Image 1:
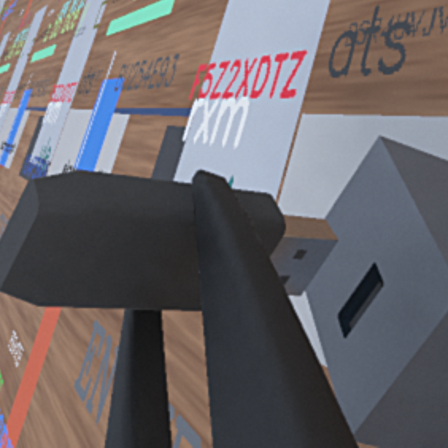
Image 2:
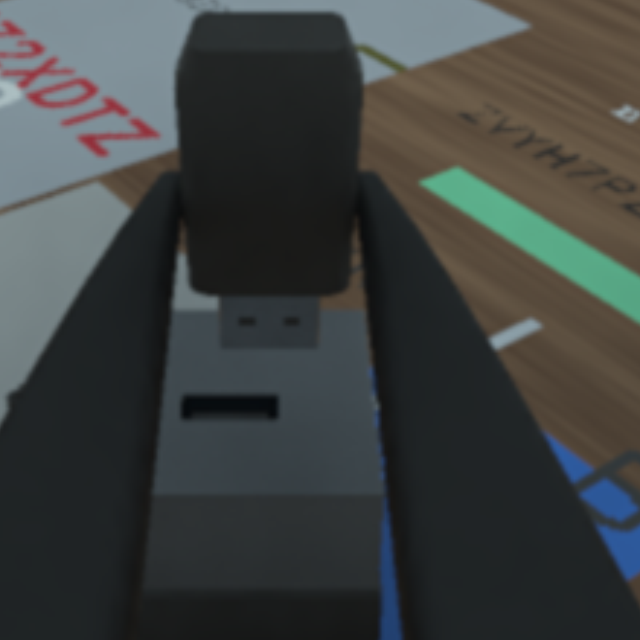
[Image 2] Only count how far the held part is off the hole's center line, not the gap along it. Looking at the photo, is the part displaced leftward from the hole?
No
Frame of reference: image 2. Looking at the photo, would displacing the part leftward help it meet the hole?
Yes
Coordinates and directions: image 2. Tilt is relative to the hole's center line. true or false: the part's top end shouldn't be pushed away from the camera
false
